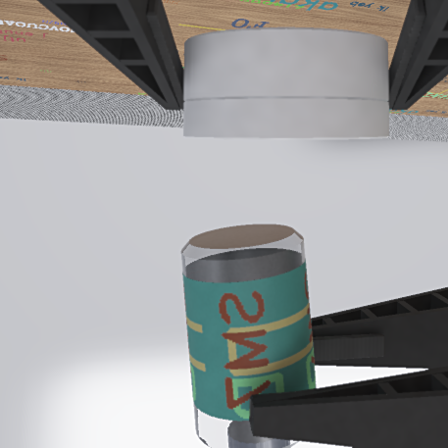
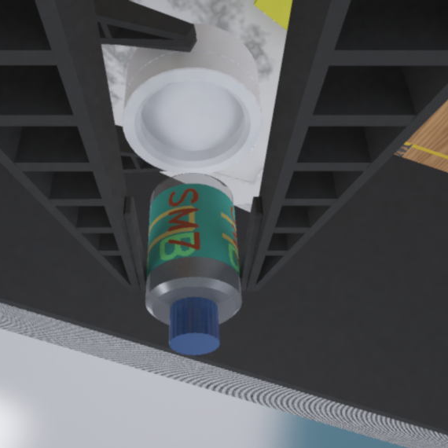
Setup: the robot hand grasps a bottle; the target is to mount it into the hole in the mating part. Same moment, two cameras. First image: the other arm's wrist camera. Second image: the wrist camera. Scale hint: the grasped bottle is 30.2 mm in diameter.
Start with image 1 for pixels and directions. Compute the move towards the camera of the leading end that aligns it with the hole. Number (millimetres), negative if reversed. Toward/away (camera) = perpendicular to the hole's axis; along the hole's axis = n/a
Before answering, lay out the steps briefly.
Image 1: leading end at [242, 235], hole at [286, 137]
Image 2: leading end at [192, 199], hole at [192, 128]
Let g be the gap along the axis, d the offset away from image 1's camera, and s the offset to the right in image 1
s ≈ -11.0 mm
In image 1 it looks 24.1 mm out along the axis: 1.0 g - 0.02 d = 24.1
In image 2 it looks -0.3 mm across the axis (right is positive): 0.98 d - 0.18 s = -0.3
Solving: g = 24.1 mm, d = -2.3 mm
=> -2.3

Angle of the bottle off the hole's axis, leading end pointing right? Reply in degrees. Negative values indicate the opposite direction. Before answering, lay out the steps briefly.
Leading end at [242, 235]
50 mm back along its center line: [259, 441]
If it were straight, that would be at [241, 445]
The difference has a component of 18.0 px right
At about 4.13 px/mm, that's 18.0 / 4.13 = 4.4 mm
Its back end leans asin(4.4 / 50) = 5° that way, so its leading end points left
=> -5

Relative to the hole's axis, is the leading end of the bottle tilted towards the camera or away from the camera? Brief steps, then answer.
Leading end at [242, 235]
50 mm back along its center line: [259, 441]
If it were straight, that would be at [241, 445]
The difference has a component of 3.1 px away from the camera
At about 2.24 px/mm, that's 3.1 / 2.24 = 1.4 mm
Its back end leans asin(1.4 / 50) = 2° that way, so its leading end points towards the camera
=> Towards

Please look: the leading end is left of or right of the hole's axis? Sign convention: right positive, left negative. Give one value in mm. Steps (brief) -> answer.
Leading end at [242, 235], hole at [286, 137]
Gap along the axis ≈ 24.0 mm
Pushed straight in, it lands at [242, 137]
Its miss has a component of 43.7 px left
Scale that way ≈ 3.98 px/mm
Offset = 43.7 / 3.98 = 11.0 mm
=> -11.0

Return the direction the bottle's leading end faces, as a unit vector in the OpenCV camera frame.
[-0.09, -1.00, 0.03]

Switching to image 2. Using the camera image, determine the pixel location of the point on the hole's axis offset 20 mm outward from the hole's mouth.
[192, 170]

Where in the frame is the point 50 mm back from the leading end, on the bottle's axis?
[194, 319]

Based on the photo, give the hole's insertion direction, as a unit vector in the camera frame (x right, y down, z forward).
[0.00, -0.88, 0.48]

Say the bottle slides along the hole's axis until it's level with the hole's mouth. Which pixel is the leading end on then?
[191, 150]

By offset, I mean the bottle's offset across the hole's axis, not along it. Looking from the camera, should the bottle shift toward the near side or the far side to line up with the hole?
Near side

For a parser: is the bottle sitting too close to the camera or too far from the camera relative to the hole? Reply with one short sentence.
It is too far from the camera.
